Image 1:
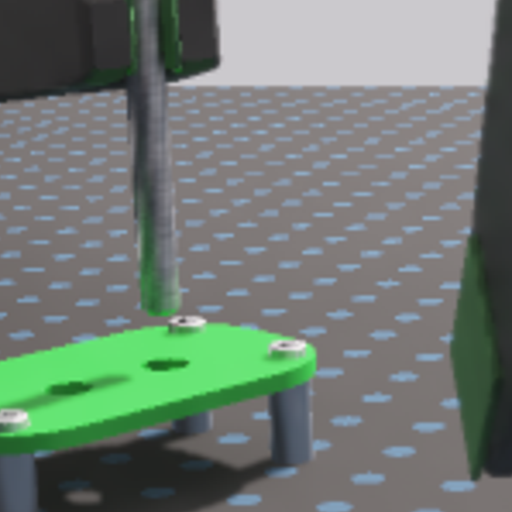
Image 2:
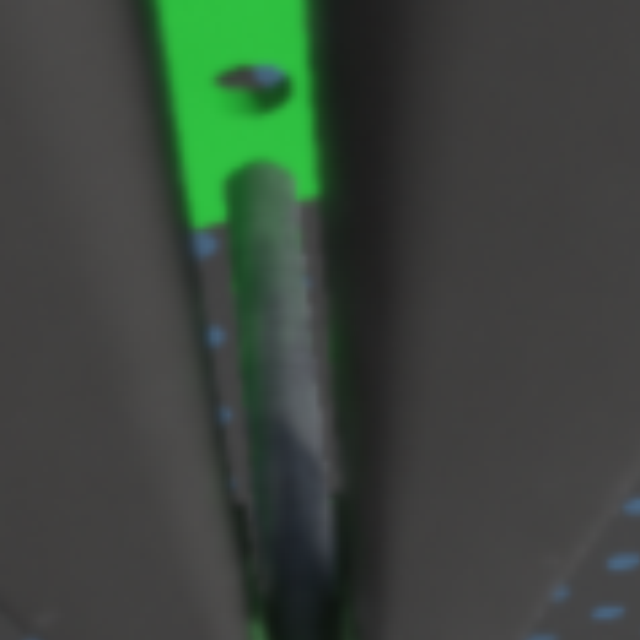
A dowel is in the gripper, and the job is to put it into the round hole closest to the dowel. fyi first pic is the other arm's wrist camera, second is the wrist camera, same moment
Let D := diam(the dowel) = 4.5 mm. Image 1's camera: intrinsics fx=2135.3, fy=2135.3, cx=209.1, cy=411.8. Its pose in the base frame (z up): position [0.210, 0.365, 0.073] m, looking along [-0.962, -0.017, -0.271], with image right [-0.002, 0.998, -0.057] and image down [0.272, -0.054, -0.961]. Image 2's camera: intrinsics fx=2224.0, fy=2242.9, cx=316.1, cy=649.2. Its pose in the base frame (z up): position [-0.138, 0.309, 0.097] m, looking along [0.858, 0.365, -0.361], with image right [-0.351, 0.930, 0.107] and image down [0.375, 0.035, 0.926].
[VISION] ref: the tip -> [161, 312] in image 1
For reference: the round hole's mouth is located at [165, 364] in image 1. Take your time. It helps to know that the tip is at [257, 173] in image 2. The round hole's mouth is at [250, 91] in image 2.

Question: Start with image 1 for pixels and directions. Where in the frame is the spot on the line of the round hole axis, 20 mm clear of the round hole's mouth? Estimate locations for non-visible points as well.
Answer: [154, 192]

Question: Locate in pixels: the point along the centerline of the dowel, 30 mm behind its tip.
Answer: [143, 49]

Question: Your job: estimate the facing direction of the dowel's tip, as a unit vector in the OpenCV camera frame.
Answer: [0.06, 0.95, 0.30]

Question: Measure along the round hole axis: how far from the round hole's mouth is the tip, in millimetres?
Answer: 6.1 mm

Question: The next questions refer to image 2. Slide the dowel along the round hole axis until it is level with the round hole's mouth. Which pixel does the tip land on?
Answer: [248, 91]

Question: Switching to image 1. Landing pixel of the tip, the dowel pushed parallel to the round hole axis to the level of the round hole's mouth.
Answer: [164, 364]
